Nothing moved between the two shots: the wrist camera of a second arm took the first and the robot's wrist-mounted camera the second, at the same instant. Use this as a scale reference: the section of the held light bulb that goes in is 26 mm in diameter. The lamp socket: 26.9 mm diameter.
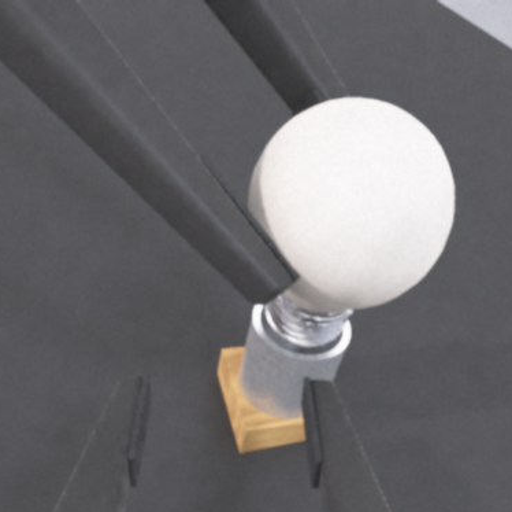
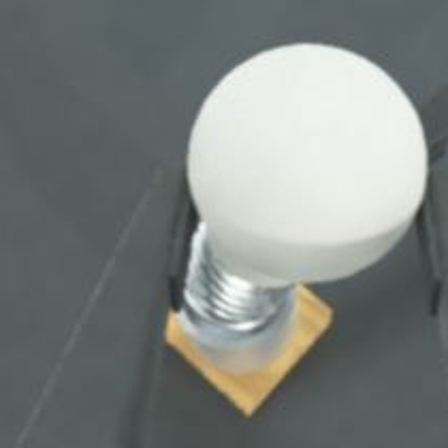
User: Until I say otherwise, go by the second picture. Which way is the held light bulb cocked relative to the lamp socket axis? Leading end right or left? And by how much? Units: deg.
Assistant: left, 21°
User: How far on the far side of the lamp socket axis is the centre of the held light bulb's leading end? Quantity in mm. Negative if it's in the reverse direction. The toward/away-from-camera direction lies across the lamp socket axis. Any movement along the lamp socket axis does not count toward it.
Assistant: -0.2
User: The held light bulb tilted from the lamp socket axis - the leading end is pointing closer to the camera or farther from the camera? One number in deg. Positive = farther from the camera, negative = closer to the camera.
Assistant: -3
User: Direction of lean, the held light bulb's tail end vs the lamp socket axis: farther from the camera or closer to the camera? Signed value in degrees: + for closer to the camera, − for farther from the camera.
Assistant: -3
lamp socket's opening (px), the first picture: (302, 322)
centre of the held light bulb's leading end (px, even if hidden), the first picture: (305, 310)
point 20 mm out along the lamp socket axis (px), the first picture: (317, 273)
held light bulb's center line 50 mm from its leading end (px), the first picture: (343, 219)
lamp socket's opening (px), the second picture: (234, 286)
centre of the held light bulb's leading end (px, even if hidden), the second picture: (231, 281)
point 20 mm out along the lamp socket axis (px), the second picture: (227, 262)
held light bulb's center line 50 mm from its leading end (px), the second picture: (300, 176)
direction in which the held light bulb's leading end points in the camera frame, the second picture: [-0.37, 0.53, 0.76]
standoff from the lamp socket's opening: 5.2 mm
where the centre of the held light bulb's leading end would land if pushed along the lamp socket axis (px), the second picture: (233, 287)
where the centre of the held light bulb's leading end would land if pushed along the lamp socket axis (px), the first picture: (301, 321)
